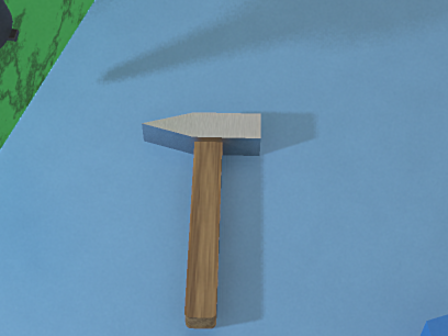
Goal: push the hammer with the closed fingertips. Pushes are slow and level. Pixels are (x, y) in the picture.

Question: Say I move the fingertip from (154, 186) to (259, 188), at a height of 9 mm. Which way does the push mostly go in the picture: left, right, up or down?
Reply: right

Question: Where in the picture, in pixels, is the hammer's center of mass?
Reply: (212, 142)

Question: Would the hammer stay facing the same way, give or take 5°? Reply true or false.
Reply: false
